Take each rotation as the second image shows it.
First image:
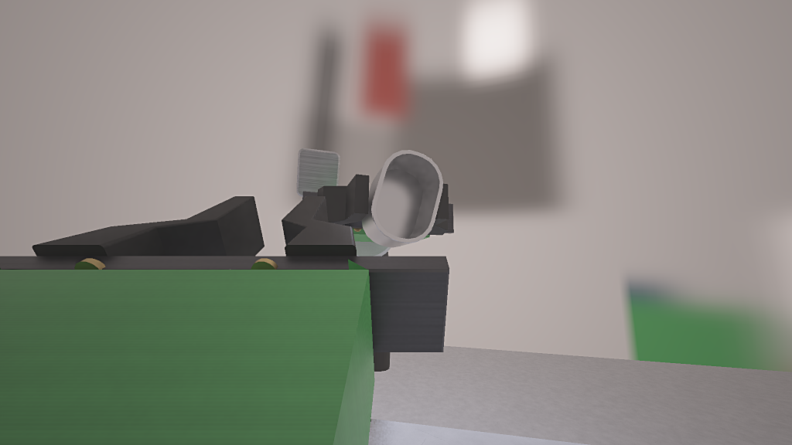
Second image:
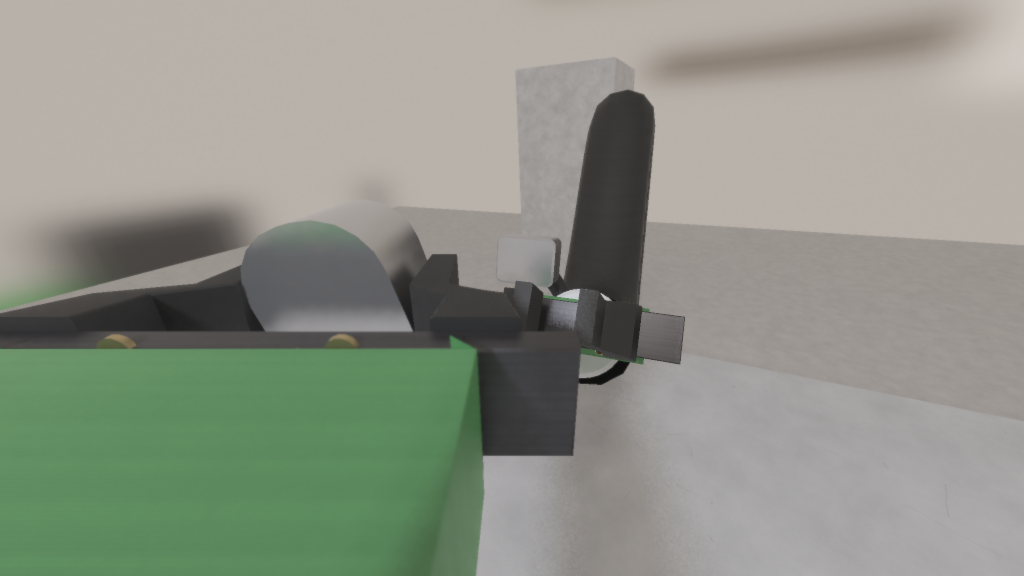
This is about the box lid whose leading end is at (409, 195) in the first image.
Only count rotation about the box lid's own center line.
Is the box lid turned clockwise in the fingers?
no

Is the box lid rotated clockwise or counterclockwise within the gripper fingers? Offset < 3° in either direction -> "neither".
counterclockwise
